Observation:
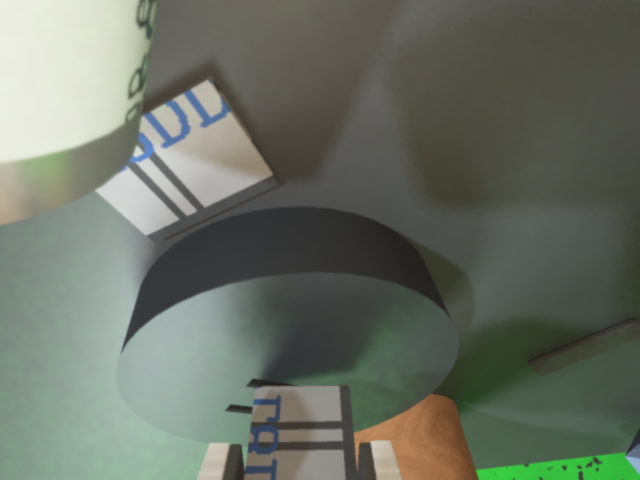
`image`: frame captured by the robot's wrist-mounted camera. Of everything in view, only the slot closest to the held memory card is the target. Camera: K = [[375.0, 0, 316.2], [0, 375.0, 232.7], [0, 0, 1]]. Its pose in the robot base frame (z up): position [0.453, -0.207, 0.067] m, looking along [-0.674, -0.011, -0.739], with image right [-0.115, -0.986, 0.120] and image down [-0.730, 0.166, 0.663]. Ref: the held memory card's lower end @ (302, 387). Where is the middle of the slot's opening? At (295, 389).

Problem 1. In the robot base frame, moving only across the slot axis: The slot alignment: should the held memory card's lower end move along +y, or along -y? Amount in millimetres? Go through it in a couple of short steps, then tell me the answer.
Move right ≈ -2.0 mm, along [-0.11, -0.99, 0.00]
Move to the far side ≈ 3.5 mm, along [-0.99, 0.11, 0.00]
y: -2.0 × -0.99 + 3.5 × 0.11 = 2.4 mm
Answer: +y, 2.4 mm
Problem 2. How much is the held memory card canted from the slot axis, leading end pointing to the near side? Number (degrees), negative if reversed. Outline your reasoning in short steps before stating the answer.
If it were straight, the held memory card would be seen about 64° from end-on
It's seen about 60° from end-on
Its rear end leans 64 - 60 = 4° to the near side, so its leading end points to the far side
Answer: -4
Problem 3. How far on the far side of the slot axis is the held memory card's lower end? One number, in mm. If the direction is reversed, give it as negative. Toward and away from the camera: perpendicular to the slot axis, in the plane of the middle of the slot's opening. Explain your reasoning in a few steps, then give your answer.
Leading end at (302, 387), slot at (295, 389)
Gap along the axis ≈ 1.5 mm
Pushed straight in, it lands at (302, 382)
Its miss has a component of 6.2 px to the near side
Scale that way ≈ 1.8 px/mm
Offset = 6.2 / 1.8 = 3.4 mm
Answer: -3.4
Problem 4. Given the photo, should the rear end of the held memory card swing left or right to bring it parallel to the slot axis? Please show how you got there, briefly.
Leading end at (302, 387)
20 mm back along its center line: (301, 474)
If it were straight, that would be at (311, 476)
The difference has a component of 9.8 px left
At about 4.64 px/mm, that's 9.8 / 4.64 = 2.1 mm
Its rear end leans asin(2.1 / 20) = 6° that way, so its leading end points right
Answer: Right
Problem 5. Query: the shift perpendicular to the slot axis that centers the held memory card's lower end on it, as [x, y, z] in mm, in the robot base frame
[-3.2, 2.4, 0.0]
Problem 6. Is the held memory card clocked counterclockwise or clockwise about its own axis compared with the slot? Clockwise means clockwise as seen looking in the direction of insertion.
Counterclockwise
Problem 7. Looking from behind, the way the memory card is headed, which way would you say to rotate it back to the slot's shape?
Clockwise.
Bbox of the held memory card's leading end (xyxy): [255, 384, 349, 390]
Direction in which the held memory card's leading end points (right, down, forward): [-0.01, -0.61, 0.79]
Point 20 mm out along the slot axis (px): (301, 475)
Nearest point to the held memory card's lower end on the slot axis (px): (295, 394)
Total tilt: 8°
